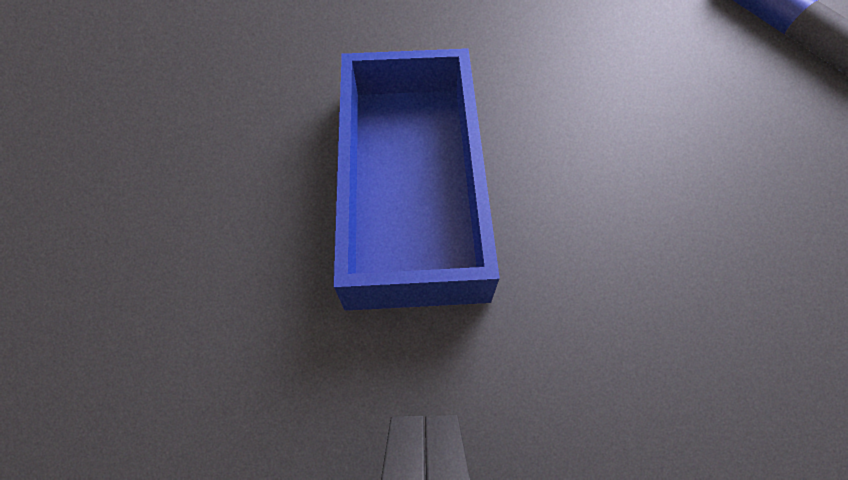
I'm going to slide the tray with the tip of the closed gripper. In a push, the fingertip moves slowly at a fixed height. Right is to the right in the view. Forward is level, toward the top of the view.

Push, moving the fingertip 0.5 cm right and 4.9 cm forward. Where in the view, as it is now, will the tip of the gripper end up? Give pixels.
[440, 274]

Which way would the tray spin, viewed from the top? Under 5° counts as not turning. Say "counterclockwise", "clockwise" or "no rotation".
no rotation
